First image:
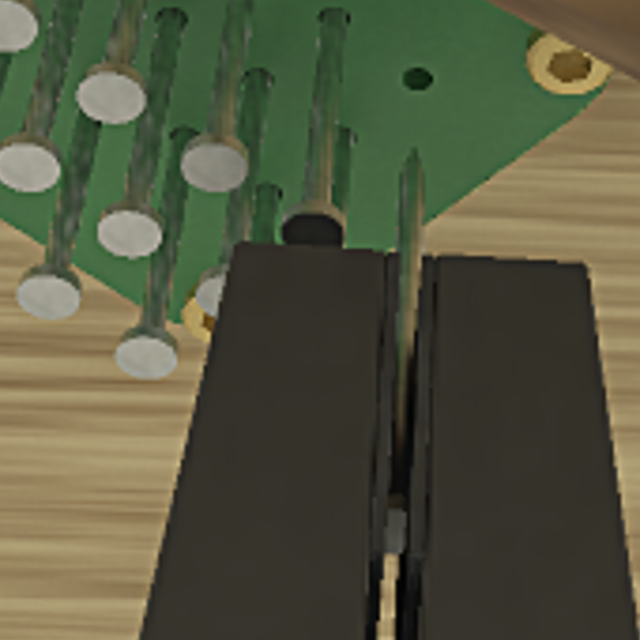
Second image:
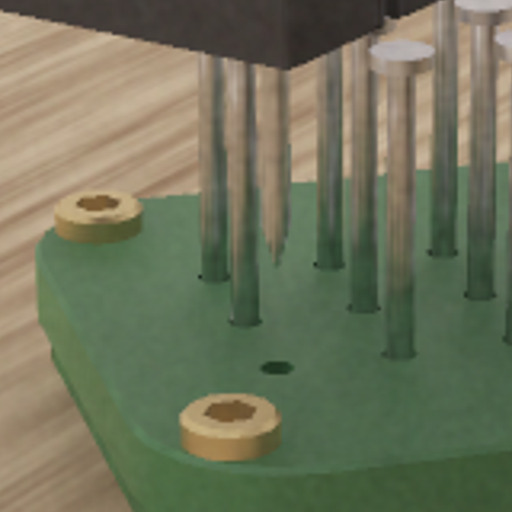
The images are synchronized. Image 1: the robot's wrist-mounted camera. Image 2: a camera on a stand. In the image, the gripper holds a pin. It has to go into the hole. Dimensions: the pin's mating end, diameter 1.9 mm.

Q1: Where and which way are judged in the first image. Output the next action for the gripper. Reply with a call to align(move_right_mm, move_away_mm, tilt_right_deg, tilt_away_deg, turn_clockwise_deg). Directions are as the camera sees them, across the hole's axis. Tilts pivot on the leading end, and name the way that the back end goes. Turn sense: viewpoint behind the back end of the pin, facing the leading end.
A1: align(0.0, 0.0, 0, 0, 0)
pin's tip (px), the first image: (414, 148)
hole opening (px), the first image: (417, 79)
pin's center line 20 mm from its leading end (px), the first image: (402, 377)
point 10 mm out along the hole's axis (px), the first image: (412, 178)
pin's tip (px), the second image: (276, 266)
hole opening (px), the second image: (277, 368)
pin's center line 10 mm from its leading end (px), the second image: (275, 118)
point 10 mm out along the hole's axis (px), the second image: (276, 223)
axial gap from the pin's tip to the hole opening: 7 mm
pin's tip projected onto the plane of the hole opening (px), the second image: (277, 368)
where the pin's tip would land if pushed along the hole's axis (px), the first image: (417, 79)
